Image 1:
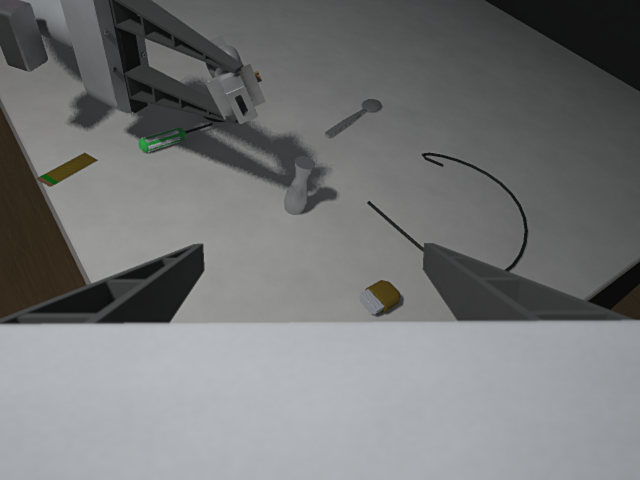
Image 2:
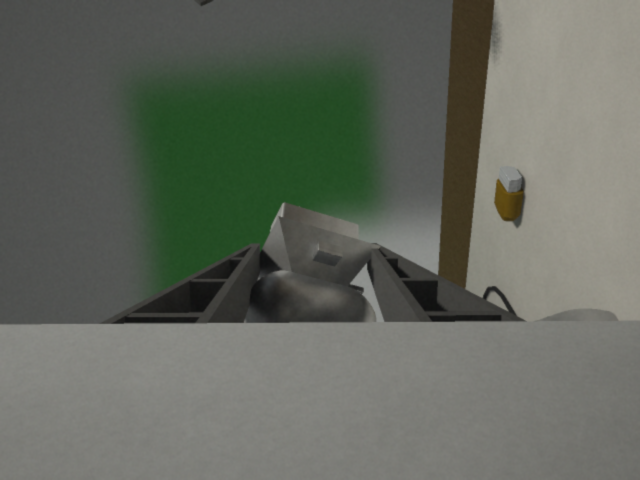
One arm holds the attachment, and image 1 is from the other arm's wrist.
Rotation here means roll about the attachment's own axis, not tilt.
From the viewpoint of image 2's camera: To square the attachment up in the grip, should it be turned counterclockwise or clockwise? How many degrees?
Counterclockwise, 21°
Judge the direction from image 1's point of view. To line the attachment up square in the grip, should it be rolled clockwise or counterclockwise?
Clockwise
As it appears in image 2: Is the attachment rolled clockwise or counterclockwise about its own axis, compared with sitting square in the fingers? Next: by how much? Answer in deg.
Clockwise, 21°
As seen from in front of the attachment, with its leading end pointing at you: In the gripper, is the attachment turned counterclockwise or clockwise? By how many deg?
Counterclockwise, 21°
